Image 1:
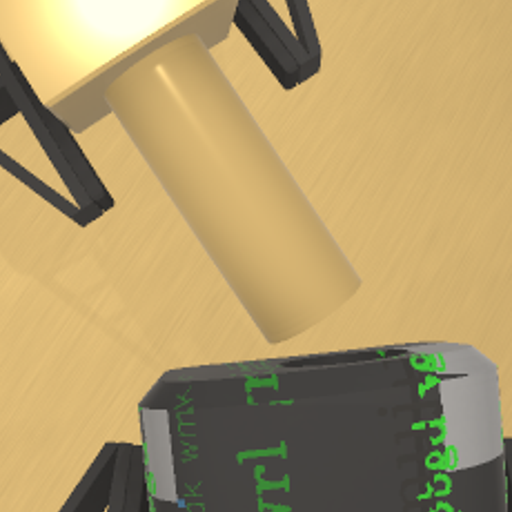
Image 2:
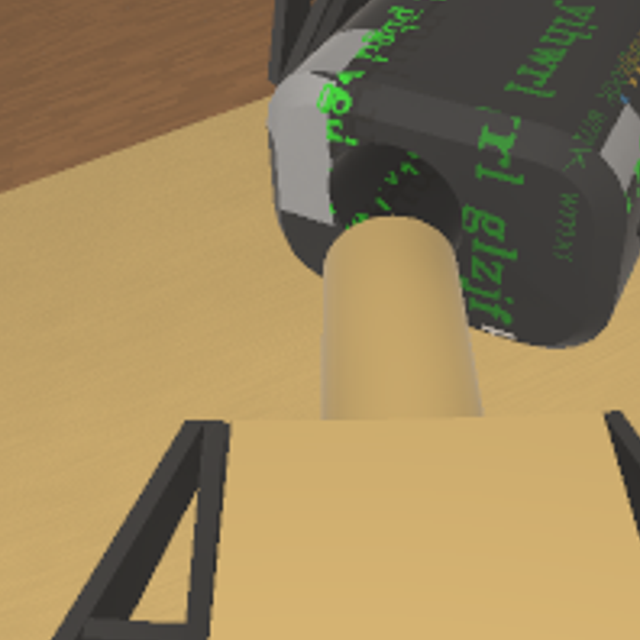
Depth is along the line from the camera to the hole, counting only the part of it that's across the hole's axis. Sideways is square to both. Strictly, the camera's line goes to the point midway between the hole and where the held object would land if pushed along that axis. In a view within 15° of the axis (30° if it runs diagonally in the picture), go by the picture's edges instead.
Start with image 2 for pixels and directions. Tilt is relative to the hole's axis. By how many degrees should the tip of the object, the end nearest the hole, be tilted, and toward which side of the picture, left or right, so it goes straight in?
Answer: 22° to the right
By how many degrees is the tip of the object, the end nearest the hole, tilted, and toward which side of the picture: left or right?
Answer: 22° to the left
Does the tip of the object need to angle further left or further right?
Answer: Further right
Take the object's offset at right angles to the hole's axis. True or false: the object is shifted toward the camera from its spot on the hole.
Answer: False
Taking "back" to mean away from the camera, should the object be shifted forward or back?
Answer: forward
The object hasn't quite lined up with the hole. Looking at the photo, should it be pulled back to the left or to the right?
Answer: It should be pulled back to the left.
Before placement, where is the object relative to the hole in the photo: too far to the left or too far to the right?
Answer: It's too far to the right.
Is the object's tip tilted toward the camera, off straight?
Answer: No.
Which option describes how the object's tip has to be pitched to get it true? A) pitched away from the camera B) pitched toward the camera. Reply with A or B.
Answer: B
